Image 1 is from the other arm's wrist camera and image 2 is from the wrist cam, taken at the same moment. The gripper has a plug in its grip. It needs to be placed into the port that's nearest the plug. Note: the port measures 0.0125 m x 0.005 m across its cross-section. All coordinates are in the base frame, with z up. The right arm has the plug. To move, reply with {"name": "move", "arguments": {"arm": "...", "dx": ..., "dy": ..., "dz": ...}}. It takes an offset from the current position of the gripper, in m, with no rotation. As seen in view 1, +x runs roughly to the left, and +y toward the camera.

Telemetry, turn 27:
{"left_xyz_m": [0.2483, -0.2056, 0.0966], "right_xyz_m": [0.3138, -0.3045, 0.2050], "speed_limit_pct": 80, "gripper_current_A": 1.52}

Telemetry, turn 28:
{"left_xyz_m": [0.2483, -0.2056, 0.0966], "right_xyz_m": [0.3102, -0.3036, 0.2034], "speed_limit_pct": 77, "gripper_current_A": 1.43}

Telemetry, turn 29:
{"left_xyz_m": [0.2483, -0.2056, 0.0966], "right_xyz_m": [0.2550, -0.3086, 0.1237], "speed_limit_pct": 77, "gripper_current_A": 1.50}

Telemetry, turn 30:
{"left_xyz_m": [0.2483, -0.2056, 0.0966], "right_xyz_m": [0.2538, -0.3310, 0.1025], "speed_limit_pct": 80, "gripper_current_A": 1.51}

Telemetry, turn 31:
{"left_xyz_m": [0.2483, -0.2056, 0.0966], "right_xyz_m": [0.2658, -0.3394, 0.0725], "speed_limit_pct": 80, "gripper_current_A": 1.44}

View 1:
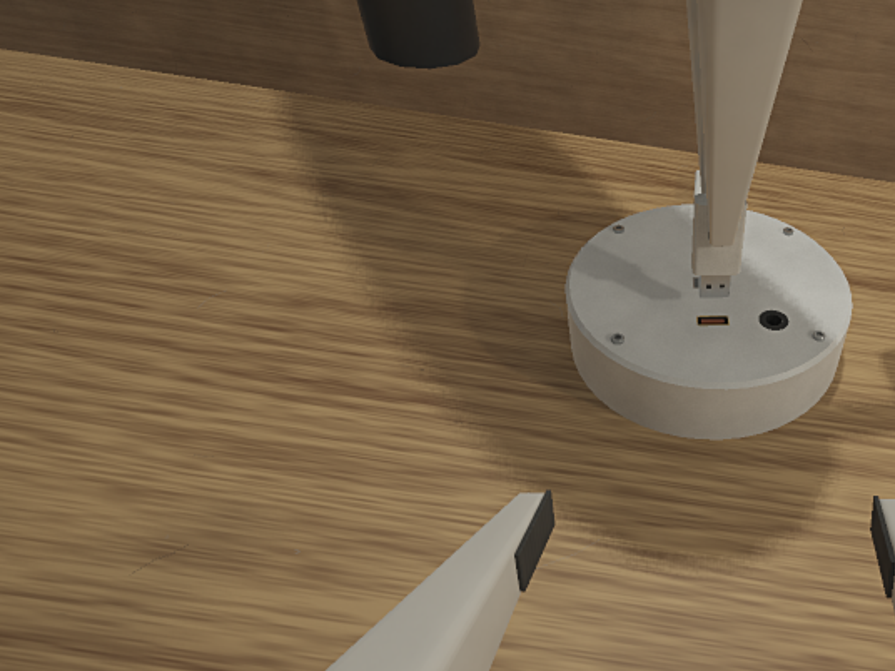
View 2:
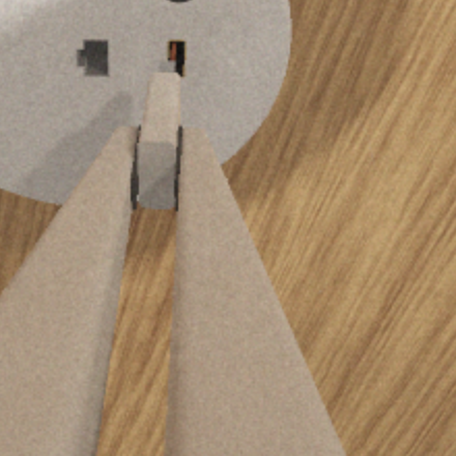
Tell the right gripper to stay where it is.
{"name": "move", "arguments": {"arm": "right", "dx": 0.0000, "dy": 0.0000, "dz": 0.0000}}

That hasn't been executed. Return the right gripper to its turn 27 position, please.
{"name": "move", "arguments": {"arm": "right", "dx": 0.0480, "dy": 0.0349, "dz": 0.1325}}

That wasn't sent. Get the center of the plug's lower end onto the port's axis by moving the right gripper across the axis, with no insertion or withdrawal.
{"name": "move", "arguments": {"arm": "right", "dx": -0.0010, "dy": 0.0029, "dz": 0.0000}}
